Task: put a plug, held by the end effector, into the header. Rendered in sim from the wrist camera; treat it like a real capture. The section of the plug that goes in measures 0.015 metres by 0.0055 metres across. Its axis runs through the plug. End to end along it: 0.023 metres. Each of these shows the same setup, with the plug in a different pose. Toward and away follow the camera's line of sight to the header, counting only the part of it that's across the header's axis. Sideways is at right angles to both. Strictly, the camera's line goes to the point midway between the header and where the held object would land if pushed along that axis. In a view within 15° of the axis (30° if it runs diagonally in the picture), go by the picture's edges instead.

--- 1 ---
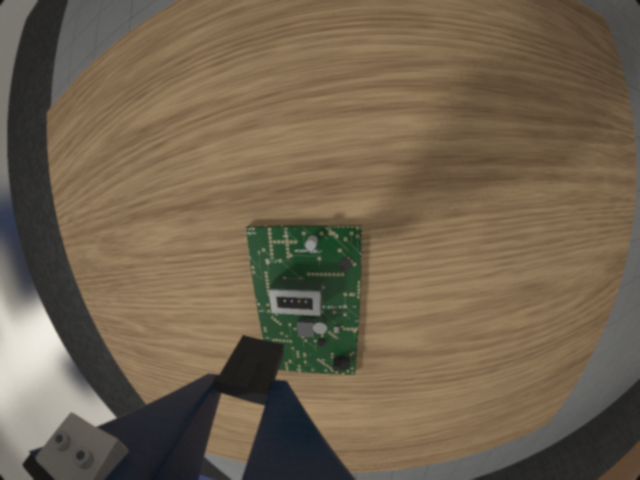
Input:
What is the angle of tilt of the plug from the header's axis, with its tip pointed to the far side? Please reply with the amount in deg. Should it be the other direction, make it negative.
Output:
0

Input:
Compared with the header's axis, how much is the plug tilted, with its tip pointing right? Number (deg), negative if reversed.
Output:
0

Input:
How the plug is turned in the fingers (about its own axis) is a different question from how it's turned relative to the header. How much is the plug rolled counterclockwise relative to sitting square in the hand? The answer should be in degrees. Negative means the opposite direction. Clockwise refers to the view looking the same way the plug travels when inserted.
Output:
-9

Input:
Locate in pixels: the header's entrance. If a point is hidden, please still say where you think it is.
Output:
(294, 303)

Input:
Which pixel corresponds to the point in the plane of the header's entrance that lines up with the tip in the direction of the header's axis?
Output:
(279, 310)

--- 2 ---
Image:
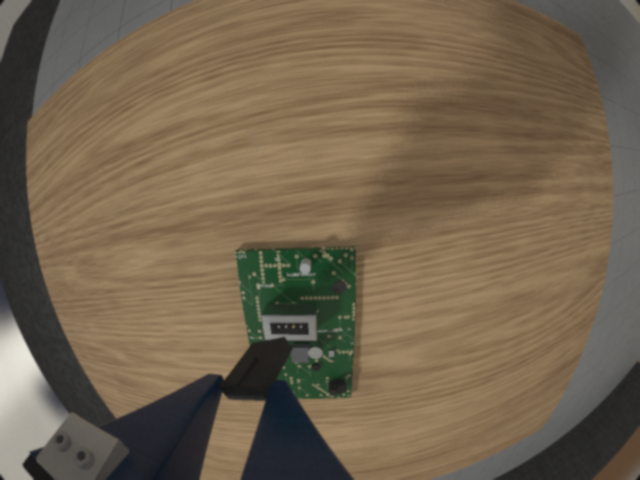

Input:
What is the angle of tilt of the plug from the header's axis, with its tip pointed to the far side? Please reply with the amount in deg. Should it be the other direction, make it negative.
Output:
-11

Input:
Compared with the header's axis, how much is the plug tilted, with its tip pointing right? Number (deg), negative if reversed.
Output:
12

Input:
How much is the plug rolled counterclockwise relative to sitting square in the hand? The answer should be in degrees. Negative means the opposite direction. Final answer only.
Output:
26

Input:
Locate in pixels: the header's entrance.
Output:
(289, 328)

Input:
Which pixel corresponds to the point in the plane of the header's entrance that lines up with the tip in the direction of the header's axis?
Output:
(278, 325)

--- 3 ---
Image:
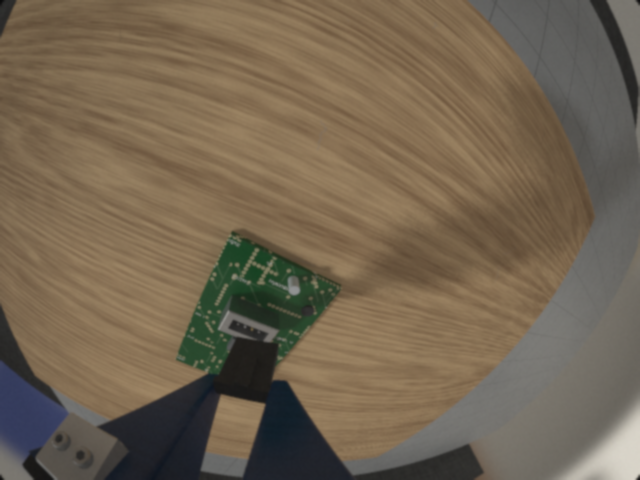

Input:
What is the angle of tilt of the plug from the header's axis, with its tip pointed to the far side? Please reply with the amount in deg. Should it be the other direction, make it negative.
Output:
8

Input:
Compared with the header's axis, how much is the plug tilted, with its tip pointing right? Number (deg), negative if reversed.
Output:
11

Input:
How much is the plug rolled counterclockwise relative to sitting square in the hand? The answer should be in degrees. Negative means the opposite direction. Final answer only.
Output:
-9

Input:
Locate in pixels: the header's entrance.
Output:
(248, 331)

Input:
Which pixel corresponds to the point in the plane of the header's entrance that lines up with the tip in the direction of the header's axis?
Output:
(258, 326)

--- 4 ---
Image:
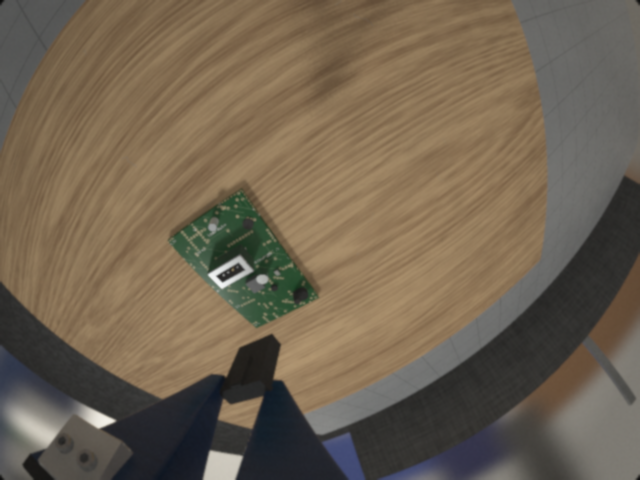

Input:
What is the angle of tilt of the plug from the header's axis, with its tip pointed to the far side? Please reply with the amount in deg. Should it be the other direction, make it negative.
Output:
14

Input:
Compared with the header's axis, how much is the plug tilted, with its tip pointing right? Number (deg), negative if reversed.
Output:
16

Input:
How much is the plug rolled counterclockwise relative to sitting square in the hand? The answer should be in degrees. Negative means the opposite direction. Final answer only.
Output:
29

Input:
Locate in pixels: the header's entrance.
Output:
(230, 273)

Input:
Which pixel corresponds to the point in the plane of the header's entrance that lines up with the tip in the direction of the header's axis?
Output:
(256, 266)

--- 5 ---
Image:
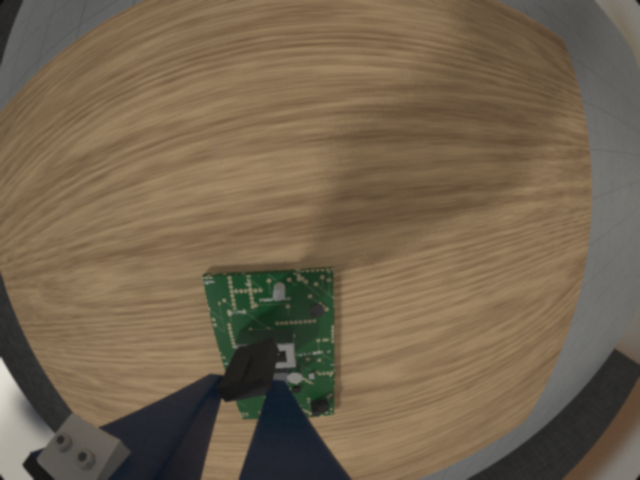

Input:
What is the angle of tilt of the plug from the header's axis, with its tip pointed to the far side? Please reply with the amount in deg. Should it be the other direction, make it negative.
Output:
2

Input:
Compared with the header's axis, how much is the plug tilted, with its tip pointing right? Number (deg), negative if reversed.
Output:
6

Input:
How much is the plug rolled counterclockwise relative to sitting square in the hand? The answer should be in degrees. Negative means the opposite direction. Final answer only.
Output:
21

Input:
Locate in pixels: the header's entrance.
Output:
(265, 357)

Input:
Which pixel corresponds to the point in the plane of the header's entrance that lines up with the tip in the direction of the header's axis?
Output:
(257, 347)

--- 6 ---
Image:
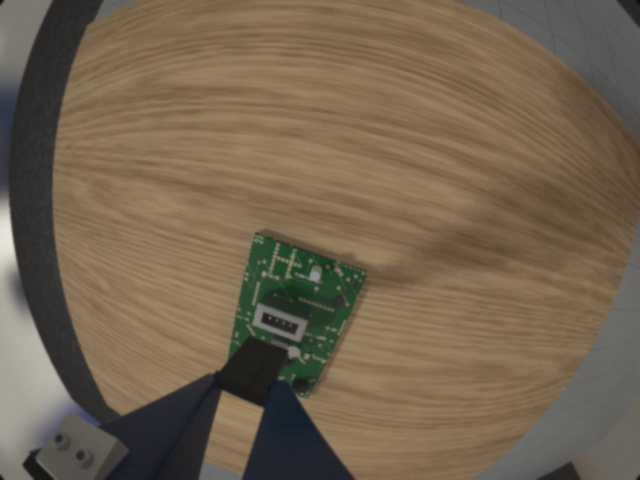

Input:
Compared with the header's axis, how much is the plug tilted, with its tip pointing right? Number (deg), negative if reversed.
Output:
6

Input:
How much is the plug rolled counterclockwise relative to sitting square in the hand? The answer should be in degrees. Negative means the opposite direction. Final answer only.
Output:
-13

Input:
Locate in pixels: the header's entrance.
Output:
(279, 323)

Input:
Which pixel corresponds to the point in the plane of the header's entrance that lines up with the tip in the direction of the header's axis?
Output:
(279, 323)

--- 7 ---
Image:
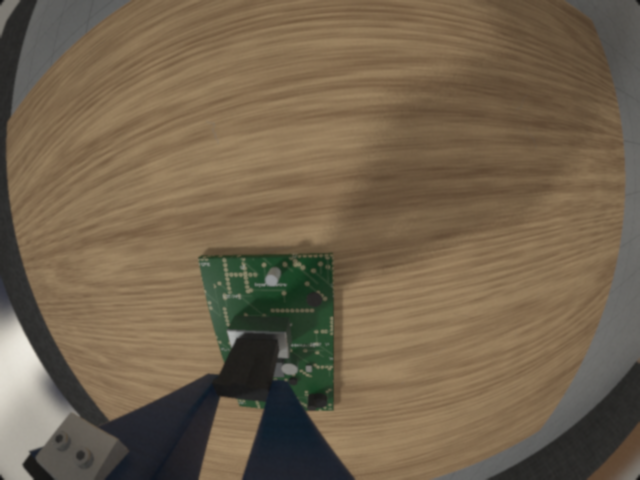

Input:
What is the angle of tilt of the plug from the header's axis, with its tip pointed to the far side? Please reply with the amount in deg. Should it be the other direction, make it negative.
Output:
0

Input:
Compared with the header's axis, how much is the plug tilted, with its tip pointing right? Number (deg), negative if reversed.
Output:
0

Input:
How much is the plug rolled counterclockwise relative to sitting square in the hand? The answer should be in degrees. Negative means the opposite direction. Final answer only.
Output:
0

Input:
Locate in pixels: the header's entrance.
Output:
(257, 345)

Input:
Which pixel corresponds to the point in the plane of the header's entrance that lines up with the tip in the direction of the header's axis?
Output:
(257, 345)

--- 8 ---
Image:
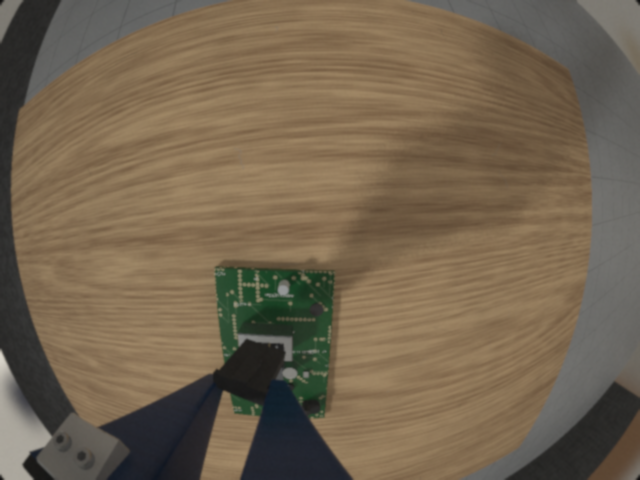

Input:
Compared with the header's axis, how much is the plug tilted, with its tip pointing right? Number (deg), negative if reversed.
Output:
12

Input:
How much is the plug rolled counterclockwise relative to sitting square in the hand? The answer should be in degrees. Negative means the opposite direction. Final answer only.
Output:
-15

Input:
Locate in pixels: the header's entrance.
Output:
(264, 348)

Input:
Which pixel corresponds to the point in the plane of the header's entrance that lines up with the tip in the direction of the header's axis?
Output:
(267, 339)
